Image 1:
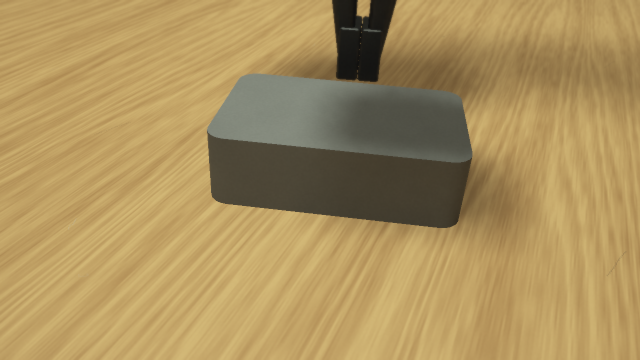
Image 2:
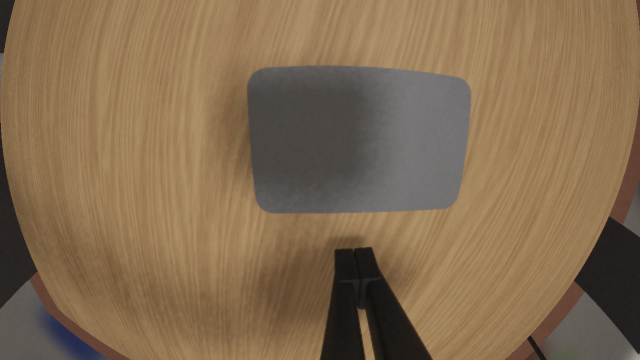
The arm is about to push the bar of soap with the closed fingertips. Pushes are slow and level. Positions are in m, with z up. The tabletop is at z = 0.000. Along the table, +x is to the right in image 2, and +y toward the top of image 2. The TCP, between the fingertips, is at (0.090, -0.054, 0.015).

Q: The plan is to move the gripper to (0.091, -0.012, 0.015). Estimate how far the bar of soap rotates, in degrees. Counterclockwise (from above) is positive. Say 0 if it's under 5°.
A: 0

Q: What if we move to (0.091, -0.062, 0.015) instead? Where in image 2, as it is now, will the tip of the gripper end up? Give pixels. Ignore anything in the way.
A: (352, 276)

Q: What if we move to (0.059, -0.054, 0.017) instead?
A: (285, 266)

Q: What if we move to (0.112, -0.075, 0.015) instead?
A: (390, 290)
